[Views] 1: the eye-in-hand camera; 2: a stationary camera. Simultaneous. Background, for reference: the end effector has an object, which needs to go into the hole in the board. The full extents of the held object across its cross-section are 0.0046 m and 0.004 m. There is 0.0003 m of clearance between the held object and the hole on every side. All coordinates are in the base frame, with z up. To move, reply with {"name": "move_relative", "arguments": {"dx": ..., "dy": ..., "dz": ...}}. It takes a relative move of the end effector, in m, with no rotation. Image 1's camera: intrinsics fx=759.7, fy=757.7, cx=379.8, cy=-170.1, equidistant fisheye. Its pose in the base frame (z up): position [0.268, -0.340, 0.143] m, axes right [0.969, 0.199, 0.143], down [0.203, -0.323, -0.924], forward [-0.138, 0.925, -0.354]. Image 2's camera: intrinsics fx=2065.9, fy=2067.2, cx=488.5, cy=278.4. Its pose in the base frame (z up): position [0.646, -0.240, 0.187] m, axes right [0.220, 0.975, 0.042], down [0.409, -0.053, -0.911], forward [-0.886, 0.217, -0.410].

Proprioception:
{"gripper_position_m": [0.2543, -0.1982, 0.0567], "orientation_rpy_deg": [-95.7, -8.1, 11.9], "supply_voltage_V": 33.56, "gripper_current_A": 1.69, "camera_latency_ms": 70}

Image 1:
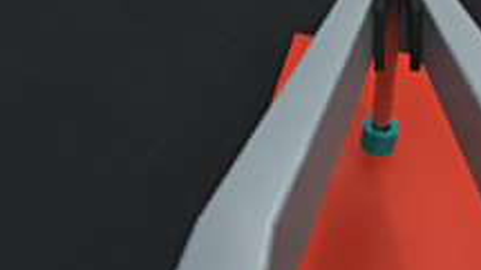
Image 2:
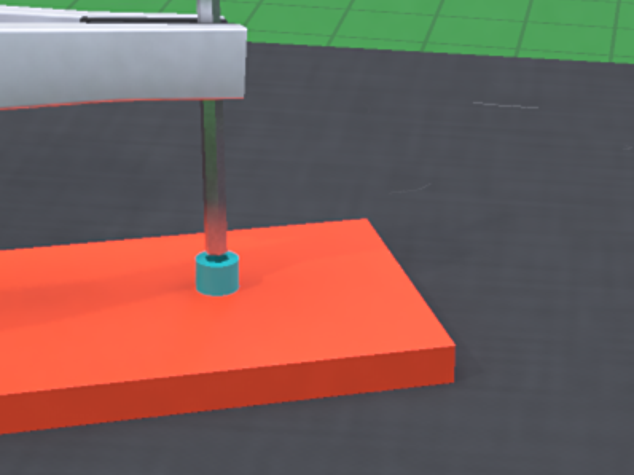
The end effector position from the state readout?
[0.2543, -0.1982, 0.0567]

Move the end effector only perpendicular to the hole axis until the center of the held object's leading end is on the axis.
{"name": "move_relative", "arguments": {"dx": 0.0002, "dy": 0.0001, "dz": 0.0000}}
